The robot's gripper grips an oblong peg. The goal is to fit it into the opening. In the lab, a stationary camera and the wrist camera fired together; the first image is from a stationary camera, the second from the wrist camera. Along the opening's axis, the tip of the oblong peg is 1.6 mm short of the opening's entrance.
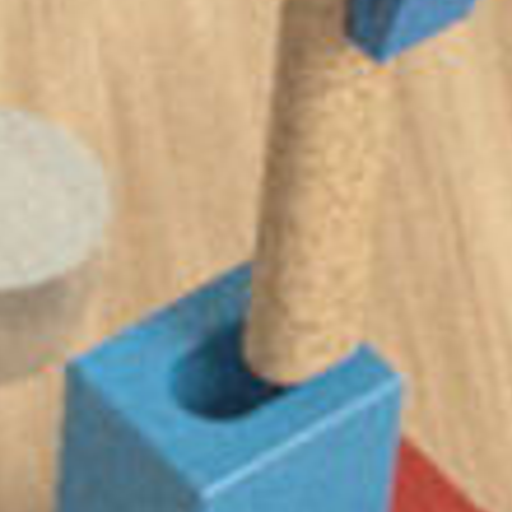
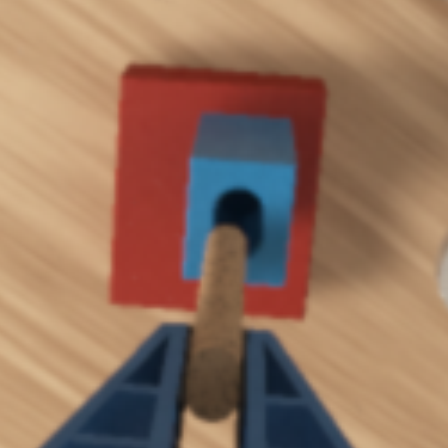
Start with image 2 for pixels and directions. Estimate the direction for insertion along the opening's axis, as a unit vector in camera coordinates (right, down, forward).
[0.09, -0.33, 0.94]
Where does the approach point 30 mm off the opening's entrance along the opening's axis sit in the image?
x=235, y=273
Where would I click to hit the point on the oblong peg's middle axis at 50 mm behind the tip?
x=215, y=355
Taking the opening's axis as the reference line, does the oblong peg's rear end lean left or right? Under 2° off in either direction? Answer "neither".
neither
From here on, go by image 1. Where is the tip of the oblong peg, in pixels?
x=302, y=341
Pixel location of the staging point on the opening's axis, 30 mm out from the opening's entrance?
x=259, y=146
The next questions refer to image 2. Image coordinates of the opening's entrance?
x=238, y=223
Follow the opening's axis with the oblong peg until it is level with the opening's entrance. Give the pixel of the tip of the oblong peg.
x=225, y=253
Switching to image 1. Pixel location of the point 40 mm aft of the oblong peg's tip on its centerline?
x=337, y=42
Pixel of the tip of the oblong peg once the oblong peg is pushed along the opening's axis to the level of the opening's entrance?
x=300, y=352
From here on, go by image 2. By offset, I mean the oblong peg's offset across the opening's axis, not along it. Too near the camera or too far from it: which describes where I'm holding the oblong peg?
Too far from it.
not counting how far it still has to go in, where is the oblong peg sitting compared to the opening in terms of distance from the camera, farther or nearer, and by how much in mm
farther, 6 mm
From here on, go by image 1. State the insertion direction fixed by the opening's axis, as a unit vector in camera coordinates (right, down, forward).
[0.01, 0.74, 0.67]
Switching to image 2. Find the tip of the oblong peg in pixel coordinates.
x=225, y=255
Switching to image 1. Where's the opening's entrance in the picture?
x=235, y=368
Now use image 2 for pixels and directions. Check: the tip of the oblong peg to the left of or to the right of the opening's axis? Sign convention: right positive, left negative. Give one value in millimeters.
-2
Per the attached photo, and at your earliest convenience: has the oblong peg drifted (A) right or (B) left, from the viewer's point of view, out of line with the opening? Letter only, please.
B
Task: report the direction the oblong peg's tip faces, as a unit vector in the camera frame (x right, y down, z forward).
[0.09, -0.33, 0.94]
